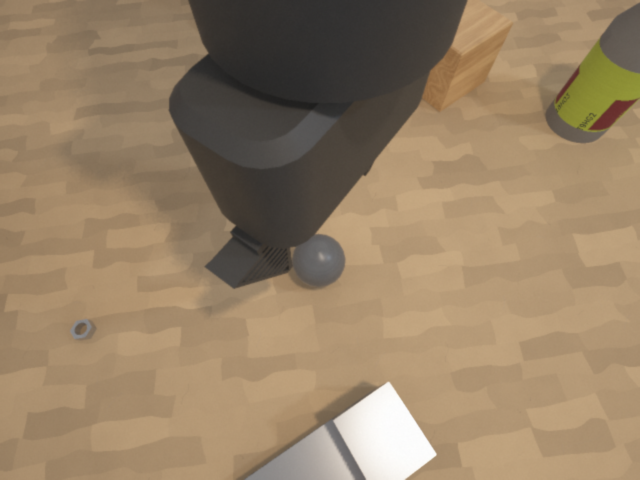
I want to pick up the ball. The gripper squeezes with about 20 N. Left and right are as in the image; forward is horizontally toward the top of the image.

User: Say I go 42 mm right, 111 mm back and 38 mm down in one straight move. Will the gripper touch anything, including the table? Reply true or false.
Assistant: true
